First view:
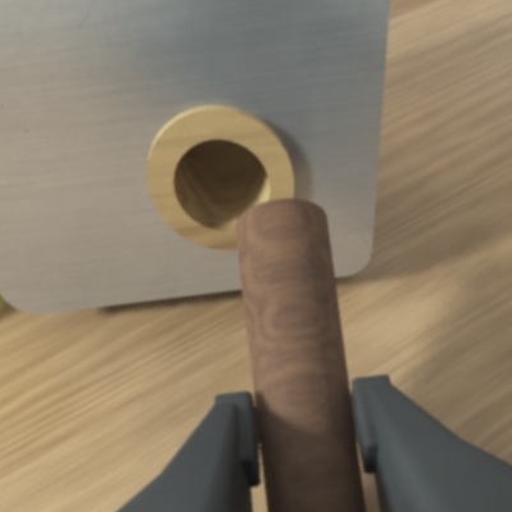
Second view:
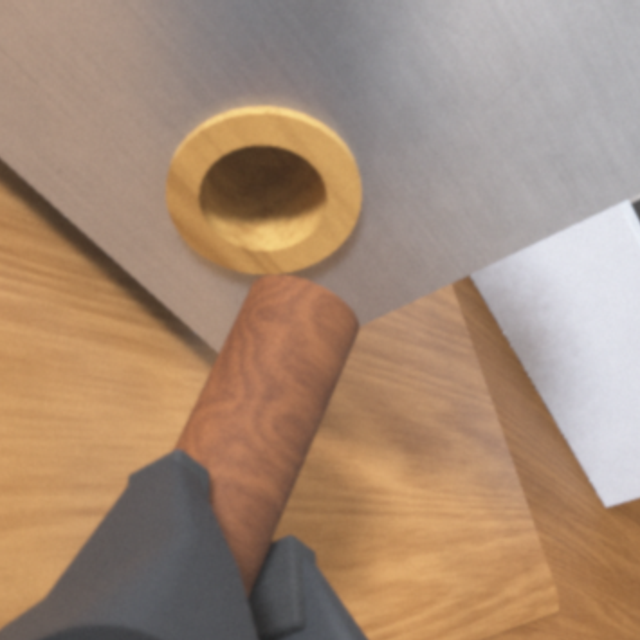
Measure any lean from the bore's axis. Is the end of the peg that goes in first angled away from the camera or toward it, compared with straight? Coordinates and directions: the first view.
toward

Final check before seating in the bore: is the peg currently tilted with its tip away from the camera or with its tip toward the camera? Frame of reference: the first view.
It is tilted with its tip 25° toward the camera.

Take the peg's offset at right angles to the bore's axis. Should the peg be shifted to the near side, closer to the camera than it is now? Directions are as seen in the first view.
No

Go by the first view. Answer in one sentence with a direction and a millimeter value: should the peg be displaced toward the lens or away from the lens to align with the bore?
It should be displaced 2 mm away from the lens.

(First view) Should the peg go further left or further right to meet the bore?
left

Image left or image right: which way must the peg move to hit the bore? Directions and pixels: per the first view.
Image left

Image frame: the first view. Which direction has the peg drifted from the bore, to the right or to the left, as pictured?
It has drifted to the right.

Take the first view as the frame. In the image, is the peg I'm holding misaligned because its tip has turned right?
No
